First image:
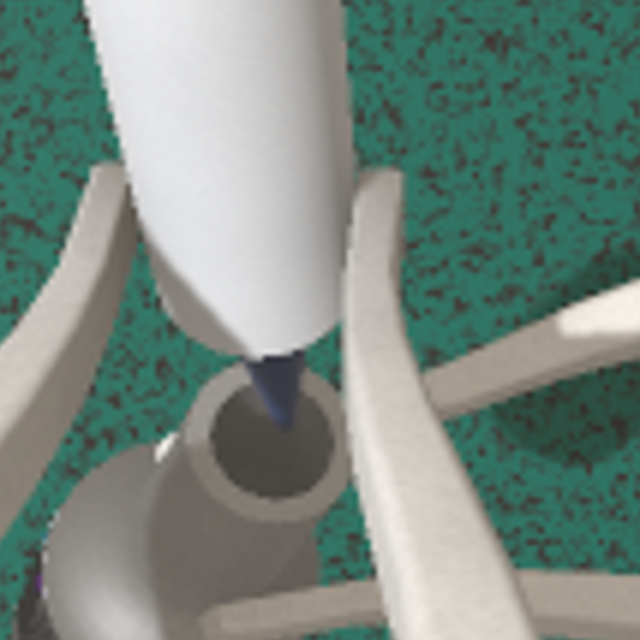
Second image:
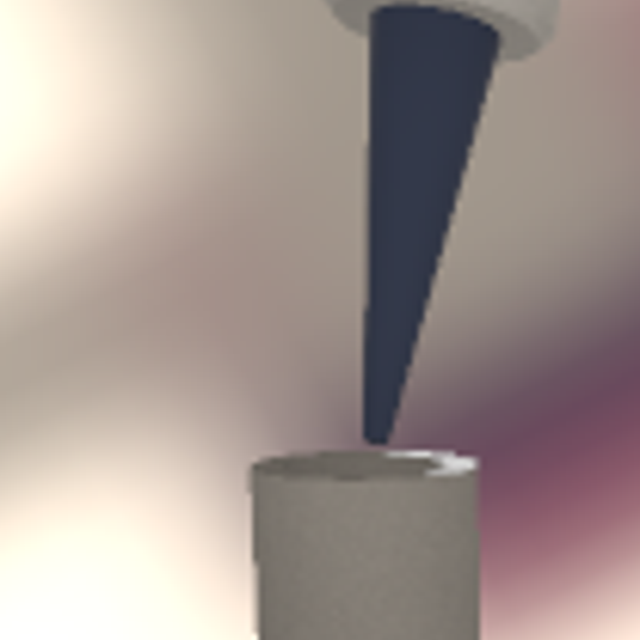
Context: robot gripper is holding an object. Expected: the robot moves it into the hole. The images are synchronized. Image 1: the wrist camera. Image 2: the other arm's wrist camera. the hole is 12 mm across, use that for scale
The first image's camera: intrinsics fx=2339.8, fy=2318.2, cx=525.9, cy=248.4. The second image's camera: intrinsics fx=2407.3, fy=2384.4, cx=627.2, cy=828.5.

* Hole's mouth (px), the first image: (273, 439)
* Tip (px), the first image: (285, 422)
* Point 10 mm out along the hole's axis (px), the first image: (297, 403)
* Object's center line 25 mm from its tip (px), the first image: (265, 301)
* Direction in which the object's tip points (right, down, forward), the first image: [-0.02, 0.48, 0.88]
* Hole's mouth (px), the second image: (364, 464)
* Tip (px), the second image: (375, 443)
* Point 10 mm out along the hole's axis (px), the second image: (359, 327)
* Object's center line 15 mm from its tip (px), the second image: (405, 240)
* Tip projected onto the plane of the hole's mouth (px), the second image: (376, 466)
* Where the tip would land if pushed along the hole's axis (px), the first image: (281, 428)

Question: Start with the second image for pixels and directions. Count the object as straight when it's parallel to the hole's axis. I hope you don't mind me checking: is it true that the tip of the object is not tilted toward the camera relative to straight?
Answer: No

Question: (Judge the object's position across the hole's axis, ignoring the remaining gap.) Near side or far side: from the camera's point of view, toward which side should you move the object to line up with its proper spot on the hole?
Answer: Far side

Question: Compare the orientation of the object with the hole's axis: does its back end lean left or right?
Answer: Right

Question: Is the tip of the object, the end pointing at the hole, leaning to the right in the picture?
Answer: No
